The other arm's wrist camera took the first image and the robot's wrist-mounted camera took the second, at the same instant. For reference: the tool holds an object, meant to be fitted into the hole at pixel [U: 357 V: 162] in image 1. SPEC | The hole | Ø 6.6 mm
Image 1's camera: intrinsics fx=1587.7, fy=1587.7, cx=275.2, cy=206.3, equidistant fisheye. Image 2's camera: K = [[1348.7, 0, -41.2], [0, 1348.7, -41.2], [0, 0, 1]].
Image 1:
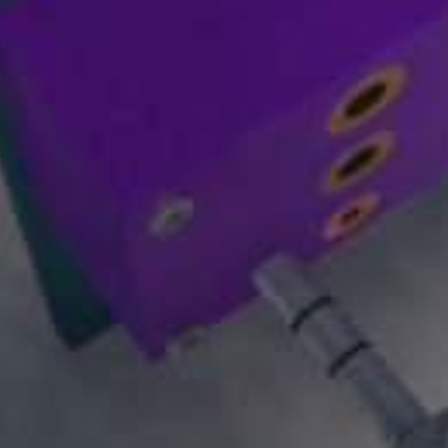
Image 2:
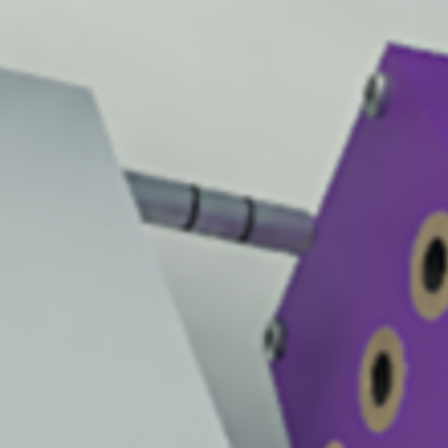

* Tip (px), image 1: (268, 261)
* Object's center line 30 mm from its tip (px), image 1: (417, 440)
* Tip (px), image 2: (309, 235)
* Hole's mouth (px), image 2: (381, 379)
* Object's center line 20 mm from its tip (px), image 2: (165, 202)
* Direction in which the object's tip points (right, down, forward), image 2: [0.97, 0.23, 0.12]
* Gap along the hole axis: 7 mm
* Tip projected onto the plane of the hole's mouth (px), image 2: (357, 244)
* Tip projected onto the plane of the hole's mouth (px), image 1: (238, 221)

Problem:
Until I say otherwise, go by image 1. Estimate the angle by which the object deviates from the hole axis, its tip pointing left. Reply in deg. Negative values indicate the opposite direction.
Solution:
2

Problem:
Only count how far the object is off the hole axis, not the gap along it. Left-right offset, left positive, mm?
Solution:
17 mm

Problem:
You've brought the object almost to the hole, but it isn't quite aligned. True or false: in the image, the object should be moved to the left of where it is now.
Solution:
False

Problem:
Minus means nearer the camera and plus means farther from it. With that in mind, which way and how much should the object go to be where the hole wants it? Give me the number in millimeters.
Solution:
+10 mm

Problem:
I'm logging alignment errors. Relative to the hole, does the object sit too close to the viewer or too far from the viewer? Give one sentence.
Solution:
It sits too close to the viewer.
